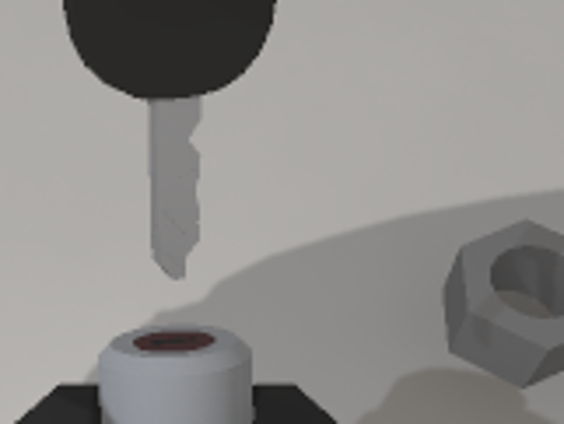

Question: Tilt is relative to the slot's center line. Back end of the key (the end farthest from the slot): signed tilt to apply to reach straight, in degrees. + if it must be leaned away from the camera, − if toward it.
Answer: 11.7°
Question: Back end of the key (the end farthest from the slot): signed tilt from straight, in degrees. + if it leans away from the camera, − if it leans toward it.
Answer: -11.7°
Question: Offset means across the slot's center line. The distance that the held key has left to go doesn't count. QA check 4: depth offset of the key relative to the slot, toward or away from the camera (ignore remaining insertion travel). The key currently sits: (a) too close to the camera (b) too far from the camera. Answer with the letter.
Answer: a
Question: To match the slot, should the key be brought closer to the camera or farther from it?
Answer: Farther
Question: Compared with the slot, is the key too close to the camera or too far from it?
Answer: Too close
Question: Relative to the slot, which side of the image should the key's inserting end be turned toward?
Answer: Right
